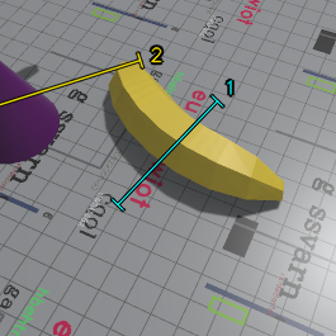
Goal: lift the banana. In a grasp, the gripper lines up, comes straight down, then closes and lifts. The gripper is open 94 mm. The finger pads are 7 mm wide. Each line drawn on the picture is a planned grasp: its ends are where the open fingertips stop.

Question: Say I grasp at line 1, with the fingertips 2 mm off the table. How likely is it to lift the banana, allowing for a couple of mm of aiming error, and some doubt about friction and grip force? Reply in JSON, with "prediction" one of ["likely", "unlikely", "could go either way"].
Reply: {"prediction": "likely"}
